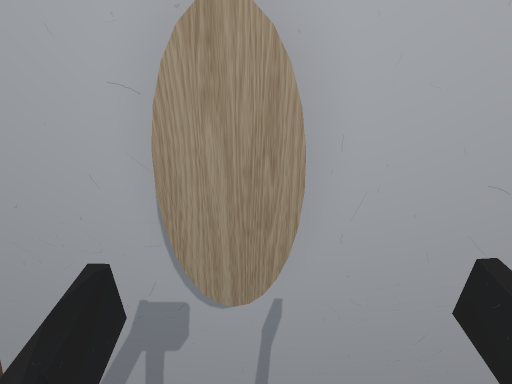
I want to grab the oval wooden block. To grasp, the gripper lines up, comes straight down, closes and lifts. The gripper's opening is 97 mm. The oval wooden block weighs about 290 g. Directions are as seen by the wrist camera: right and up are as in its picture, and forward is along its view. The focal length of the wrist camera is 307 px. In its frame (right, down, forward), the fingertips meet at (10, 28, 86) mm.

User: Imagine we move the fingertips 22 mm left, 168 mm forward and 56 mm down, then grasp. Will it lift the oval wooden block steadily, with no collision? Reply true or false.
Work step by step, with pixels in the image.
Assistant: Open fingertips: (183, 293) and (300, 292)
Their height above the table: 10 mm
Way in: clear.
Between the pads: nothing. They close 5 mm to the side of it.
Answer: false

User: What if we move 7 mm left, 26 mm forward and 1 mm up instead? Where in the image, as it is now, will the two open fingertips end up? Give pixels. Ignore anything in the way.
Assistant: (132, 265) and (396, 261)

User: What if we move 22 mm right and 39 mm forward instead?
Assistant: (216, 261) and (453, 257)

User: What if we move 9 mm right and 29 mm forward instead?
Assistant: (176, 266) and (434, 263)

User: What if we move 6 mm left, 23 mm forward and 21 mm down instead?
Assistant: (130, 329) and (402, 326)
